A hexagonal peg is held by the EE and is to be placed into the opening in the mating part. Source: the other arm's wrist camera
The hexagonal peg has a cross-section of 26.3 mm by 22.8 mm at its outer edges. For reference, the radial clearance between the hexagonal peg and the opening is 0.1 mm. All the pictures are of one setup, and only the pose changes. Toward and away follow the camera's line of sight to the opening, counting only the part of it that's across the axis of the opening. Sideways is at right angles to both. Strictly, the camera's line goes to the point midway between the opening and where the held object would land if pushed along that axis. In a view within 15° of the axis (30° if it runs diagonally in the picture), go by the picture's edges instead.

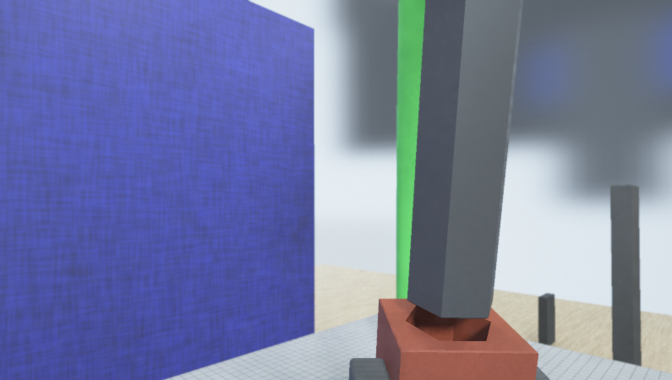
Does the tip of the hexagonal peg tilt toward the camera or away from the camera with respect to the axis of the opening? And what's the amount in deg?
0°
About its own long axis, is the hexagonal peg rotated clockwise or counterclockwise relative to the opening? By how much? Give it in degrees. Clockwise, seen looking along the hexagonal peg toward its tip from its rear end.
0°
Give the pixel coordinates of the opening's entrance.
[448, 321]
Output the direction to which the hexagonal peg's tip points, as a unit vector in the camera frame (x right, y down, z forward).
[-0.02, 0.99, 0.17]

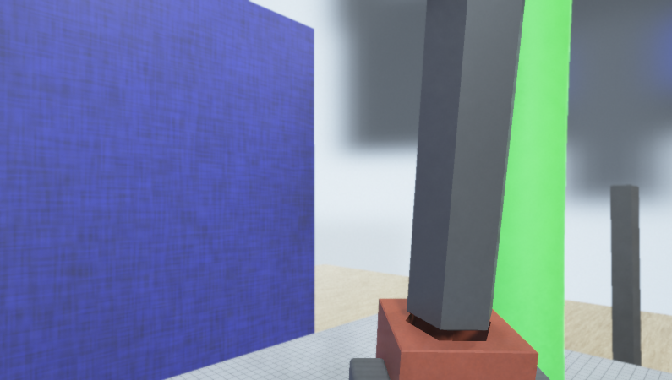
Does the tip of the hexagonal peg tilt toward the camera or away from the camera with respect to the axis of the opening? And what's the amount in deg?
0°
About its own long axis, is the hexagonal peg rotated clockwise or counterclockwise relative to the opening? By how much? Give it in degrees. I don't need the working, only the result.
0°
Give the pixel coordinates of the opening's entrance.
[448, 321]
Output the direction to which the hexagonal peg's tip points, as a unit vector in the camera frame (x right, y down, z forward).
[-0.02, 0.98, 0.18]
